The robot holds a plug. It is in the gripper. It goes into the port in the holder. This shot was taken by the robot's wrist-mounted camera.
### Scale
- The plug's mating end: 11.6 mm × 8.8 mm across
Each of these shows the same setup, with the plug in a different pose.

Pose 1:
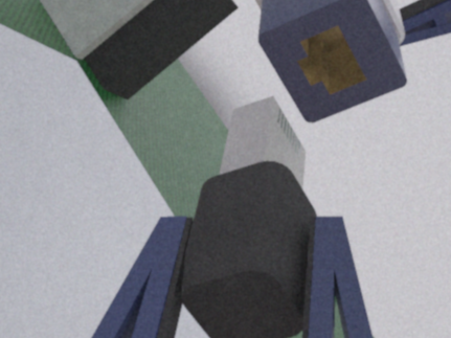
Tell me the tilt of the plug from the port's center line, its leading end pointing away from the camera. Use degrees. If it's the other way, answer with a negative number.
-3.5
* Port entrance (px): (333, 61)
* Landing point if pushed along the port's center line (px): (275, 58)
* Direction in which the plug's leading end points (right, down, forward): [0.03, -0.54, 0.84]

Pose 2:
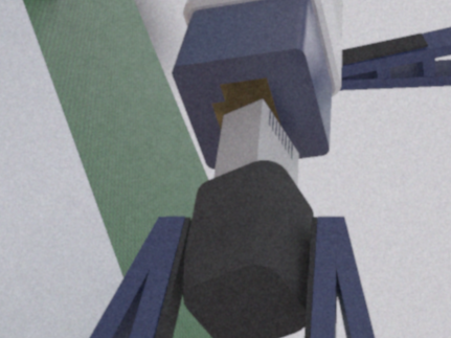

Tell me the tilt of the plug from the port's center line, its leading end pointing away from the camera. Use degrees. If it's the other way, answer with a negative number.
3.1
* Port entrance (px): (253, 112)
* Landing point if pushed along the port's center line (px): (263, 121)
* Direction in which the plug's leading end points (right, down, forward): [-0.02, -0.50, 0.86]

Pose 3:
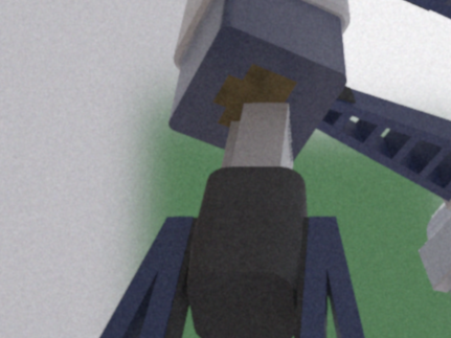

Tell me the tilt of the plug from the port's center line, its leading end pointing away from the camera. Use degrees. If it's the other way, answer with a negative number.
1.8
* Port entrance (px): (256, 102)
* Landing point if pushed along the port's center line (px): (269, 130)
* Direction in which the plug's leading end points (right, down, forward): [0.03, -0.51, 0.86]

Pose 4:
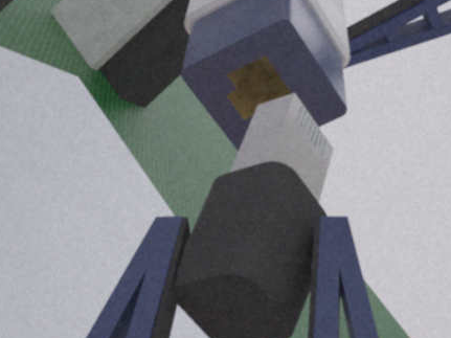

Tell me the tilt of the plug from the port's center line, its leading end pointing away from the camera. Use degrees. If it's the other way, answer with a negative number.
-6.7
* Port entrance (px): (265, 92)
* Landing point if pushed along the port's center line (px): (296, 85)
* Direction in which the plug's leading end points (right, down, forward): [0.19, -0.57, 0.80]

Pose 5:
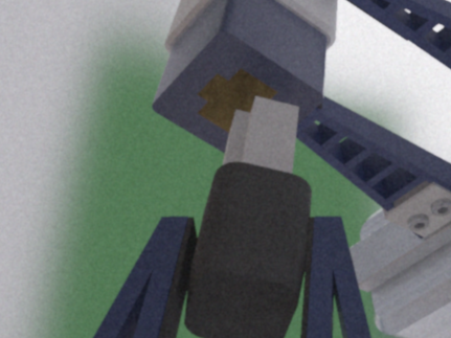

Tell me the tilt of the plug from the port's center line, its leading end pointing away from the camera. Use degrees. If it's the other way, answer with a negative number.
2.4
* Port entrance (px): (236, 102)
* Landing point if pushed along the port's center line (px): (273, 97)
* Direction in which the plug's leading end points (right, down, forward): [0.03, -0.54, 0.84]
